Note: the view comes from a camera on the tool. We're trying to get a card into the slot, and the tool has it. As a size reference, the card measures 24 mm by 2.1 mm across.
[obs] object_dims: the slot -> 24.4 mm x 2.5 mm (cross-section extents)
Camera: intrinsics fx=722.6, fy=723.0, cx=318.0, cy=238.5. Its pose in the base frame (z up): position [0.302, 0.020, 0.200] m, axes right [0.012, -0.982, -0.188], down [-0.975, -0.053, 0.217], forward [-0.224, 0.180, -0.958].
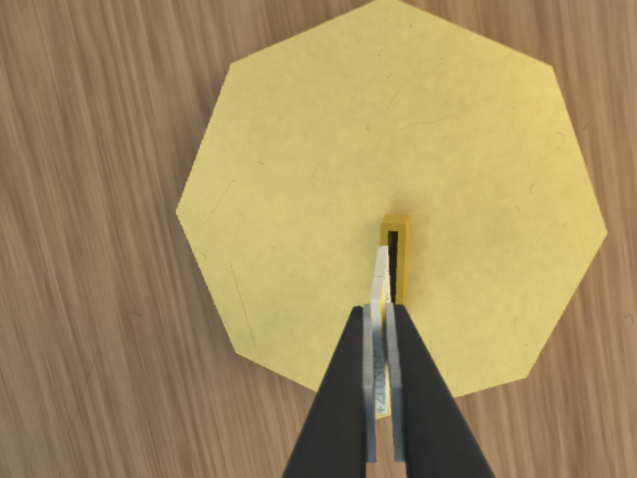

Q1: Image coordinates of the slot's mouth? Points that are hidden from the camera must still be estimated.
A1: (391, 278)
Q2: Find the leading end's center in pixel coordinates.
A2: (385, 294)
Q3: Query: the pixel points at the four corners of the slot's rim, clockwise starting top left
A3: (388, 230), (398, 231), (394, 325), (384, 324)
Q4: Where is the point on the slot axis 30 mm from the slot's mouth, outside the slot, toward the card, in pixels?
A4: (378, 317)
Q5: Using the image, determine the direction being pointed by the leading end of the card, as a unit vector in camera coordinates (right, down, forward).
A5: [0.13, -0.31, 0.94]
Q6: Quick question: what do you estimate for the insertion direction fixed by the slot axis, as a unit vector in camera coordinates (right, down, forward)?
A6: [0.19, -0.22, 0.96]
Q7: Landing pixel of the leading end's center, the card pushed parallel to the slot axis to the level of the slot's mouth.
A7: (391, 278)
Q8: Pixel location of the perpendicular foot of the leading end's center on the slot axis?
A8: (386, 294)
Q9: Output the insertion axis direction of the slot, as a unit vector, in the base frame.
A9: [0.00, 0.00, -1.00]
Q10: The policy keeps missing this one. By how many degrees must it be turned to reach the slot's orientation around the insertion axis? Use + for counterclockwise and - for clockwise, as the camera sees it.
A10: -4°
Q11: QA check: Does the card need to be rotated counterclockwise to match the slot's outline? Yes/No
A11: No
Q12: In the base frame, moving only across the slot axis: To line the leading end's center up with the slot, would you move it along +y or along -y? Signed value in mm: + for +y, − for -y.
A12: 0.0
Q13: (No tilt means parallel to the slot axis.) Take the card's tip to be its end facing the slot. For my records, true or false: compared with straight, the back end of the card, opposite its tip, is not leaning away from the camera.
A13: False
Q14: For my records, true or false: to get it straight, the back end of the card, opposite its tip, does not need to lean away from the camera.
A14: True
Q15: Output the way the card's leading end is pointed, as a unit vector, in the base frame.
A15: [0.09, 0.06, -0.99]
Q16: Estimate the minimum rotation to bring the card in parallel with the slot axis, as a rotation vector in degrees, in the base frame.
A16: [-3, 5, 0]
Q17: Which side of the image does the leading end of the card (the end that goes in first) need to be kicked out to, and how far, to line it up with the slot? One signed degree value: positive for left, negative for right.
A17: -5°
